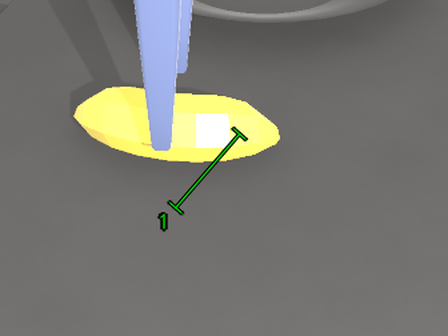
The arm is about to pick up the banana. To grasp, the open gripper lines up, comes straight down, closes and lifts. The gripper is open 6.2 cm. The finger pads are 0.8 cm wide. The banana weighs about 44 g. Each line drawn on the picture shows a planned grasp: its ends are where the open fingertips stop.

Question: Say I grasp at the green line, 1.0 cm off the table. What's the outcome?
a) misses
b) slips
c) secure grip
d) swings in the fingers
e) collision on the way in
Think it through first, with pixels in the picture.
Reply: Open fingertips: [175, 207] and [239, 134]
Way in: a finger hits the banana at [235, 106].
Answer: e
